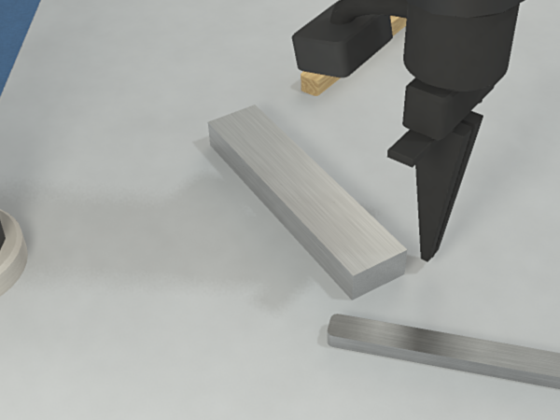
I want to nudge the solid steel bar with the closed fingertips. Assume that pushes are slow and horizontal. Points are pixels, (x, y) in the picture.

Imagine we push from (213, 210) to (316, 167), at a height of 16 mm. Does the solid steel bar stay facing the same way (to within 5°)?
No.
